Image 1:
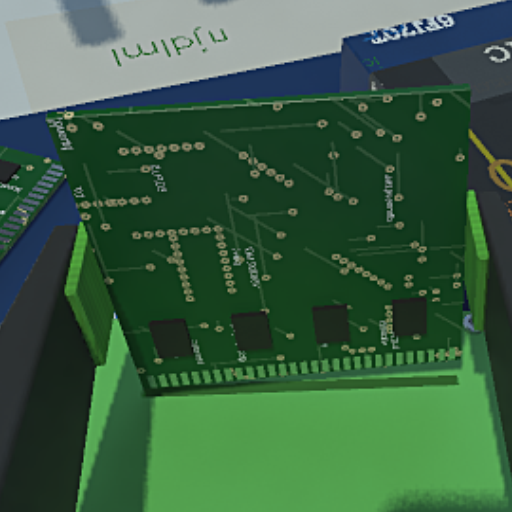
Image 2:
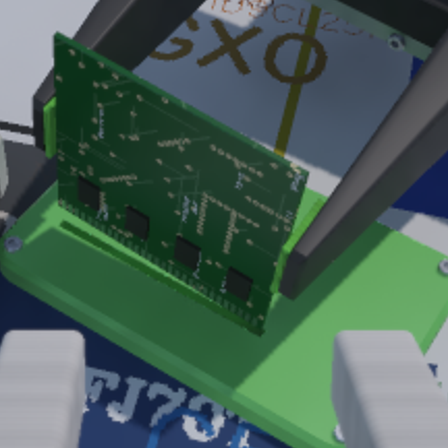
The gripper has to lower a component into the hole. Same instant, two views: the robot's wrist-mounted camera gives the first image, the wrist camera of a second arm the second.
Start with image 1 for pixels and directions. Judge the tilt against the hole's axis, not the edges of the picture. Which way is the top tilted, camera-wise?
Away from the camera.

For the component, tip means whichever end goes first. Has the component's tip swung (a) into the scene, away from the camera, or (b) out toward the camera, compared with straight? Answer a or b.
b

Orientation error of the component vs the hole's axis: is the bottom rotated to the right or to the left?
Right

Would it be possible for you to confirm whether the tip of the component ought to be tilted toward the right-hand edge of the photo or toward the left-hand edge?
It ought to be tilted toward the left-hand edge.
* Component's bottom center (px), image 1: (304, 371)
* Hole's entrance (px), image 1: (304, 385)
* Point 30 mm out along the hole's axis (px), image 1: (305, 287)
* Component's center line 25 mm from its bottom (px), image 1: (290, 281)
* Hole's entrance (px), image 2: (157, 275)
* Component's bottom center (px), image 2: (158, 264)
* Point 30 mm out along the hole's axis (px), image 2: (159, 196)
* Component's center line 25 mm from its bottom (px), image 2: (164, 207)
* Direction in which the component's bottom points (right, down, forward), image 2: [-0.06, 0.57, 0.82]
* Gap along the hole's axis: 4.8 mm
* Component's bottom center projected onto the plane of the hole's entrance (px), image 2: (158, 275)
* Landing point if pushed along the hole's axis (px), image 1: (304, 385)

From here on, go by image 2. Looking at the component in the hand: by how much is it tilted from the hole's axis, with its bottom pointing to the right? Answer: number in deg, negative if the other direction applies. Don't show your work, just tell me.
-3

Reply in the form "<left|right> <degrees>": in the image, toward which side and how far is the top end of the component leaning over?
right 3
